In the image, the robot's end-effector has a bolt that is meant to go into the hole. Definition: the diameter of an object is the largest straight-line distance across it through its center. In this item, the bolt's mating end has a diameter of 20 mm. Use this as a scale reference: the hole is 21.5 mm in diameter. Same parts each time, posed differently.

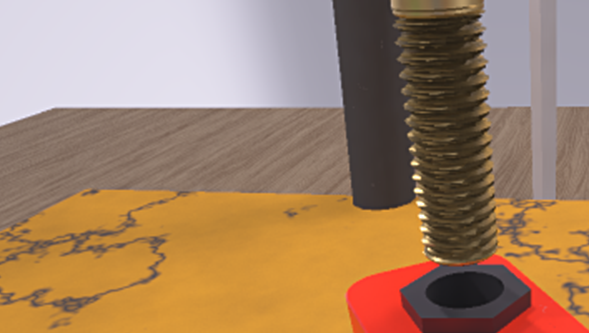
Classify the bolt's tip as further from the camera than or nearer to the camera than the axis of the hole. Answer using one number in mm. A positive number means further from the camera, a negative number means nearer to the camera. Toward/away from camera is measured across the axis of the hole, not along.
0
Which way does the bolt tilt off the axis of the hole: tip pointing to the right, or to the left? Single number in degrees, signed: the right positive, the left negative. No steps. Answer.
0
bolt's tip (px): [461, 251]
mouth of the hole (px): [464, 289]
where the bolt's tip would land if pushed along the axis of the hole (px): [464, 289]

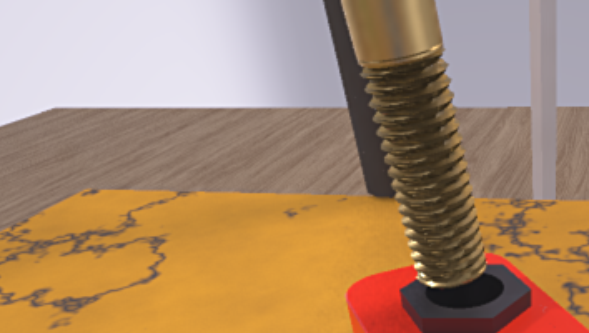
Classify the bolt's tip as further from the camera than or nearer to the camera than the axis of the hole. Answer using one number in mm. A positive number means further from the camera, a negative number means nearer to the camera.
5
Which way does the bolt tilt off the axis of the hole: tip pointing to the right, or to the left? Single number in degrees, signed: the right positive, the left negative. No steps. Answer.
7
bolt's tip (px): [452, 271]
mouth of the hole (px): [464, 289]
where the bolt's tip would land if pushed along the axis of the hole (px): [453, 281]

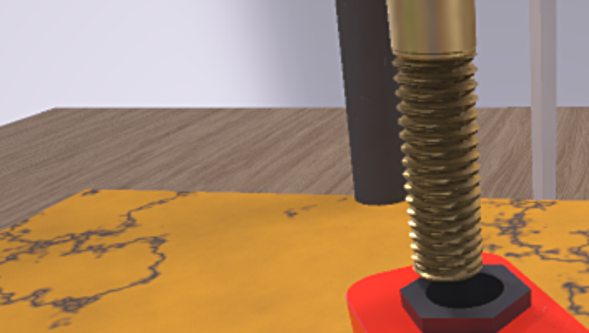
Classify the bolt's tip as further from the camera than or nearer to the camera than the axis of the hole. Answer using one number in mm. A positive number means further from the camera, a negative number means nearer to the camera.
10
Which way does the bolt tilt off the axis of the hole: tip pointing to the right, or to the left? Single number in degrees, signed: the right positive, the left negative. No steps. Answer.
-2
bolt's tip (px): [448, 267]
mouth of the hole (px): [464, 289]
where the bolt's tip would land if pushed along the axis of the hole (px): [449, 274]

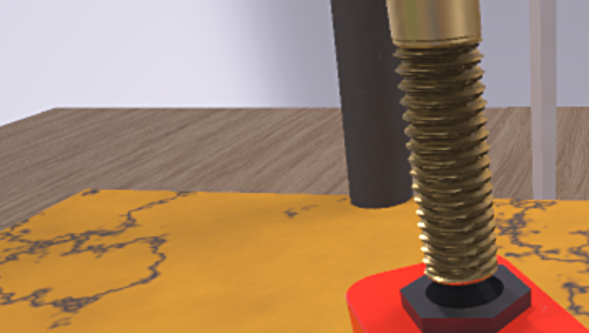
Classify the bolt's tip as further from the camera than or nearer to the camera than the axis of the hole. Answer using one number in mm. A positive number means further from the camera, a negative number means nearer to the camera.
0
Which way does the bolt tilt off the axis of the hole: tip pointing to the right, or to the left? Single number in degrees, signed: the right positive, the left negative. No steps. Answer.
1
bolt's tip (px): [461, 270]
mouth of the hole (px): [464, 289]
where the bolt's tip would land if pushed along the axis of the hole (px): [463, 288]

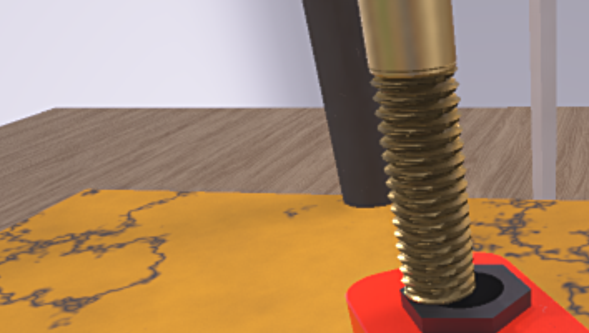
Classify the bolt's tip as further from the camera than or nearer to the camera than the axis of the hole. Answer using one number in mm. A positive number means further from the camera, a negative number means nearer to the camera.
1
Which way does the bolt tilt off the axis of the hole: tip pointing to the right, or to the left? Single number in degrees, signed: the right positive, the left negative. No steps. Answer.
0
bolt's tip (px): [440, 288]
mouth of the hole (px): [464, 289]
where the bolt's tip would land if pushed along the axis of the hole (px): [440, 289]

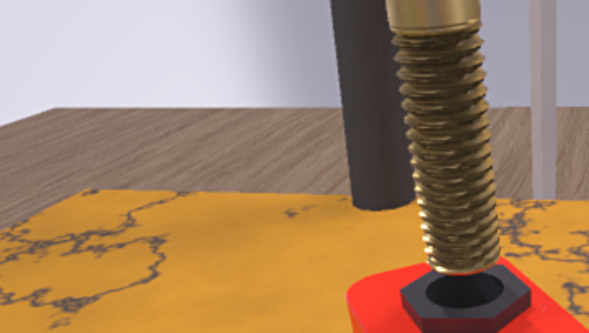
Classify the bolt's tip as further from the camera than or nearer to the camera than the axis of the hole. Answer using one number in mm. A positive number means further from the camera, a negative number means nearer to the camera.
0
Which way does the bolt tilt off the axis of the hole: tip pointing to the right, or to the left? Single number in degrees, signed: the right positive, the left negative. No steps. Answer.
1
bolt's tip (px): [464, 259]
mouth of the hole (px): [464, 289]
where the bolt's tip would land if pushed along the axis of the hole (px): [466, 288]

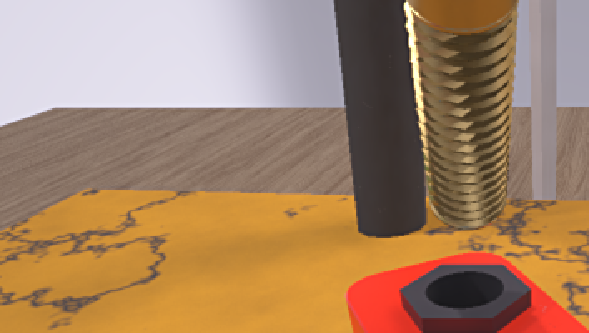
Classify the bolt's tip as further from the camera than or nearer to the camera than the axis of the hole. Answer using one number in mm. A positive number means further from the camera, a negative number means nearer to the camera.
1
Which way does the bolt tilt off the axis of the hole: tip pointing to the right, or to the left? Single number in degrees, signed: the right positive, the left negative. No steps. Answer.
-2
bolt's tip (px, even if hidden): [468, 199]
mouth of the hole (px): [464, 289]
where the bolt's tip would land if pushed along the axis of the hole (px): [475, 286]

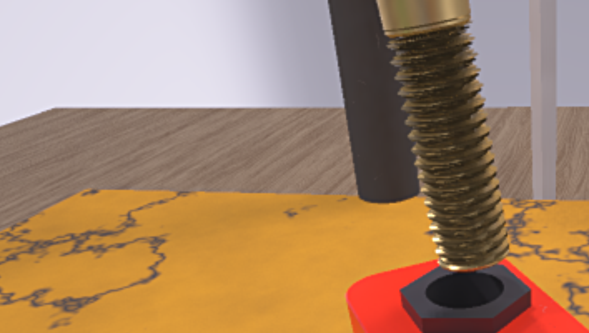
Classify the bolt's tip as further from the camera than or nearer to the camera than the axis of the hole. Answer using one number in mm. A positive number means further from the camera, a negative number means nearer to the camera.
2
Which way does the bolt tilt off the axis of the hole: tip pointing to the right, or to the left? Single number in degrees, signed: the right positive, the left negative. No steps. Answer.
6
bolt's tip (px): [474, 257]
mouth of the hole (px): [464, 289]
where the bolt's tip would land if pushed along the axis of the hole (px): [476, 284]
